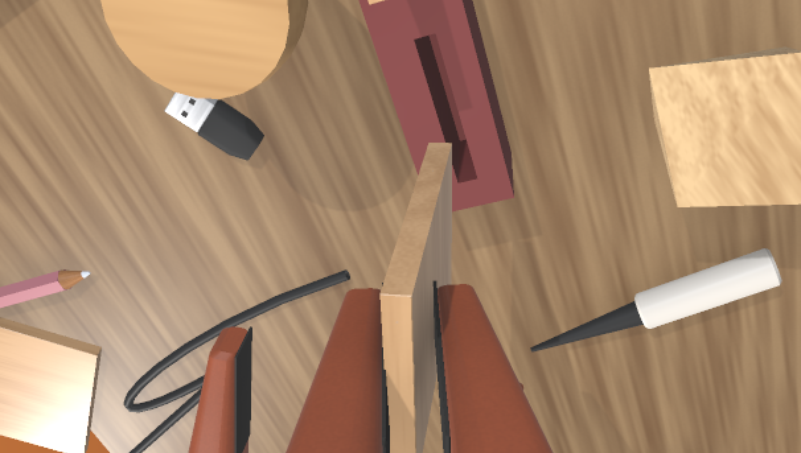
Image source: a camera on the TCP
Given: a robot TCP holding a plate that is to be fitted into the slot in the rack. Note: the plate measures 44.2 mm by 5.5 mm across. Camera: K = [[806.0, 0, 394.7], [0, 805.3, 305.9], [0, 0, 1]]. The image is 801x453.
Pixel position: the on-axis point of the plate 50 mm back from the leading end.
x=413, y=338

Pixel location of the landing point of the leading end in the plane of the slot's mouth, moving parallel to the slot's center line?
x=445, y=159

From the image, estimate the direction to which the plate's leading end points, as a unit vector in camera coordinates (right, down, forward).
[0.16, -0.55, 0.82]

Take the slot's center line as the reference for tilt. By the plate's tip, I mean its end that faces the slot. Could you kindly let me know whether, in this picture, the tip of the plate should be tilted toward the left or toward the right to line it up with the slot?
The tip should be tilted toward the left.

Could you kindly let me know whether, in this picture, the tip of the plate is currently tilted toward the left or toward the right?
The tip is tilted toward the right.

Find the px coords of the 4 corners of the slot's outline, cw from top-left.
x=413, y=39, x=435, y=33, x=477, y=178, x=458, y=183

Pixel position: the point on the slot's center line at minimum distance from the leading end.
x=442, y=174

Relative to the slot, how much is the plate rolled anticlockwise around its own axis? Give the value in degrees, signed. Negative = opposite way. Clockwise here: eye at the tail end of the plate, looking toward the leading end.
-15

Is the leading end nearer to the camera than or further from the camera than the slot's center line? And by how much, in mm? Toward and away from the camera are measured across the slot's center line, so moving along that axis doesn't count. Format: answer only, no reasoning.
further, 14.4 mm

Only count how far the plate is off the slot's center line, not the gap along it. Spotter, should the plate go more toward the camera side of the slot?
Yes

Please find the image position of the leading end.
x=440, y=224

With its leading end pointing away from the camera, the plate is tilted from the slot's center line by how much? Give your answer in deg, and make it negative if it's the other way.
+4

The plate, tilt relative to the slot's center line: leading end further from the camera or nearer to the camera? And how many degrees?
further, 4°

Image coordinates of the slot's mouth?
x=447, y=112

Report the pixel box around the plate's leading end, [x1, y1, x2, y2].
[429, 142, 452, 297]

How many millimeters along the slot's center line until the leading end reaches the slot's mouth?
34.6 mm

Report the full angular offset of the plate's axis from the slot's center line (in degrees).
6°
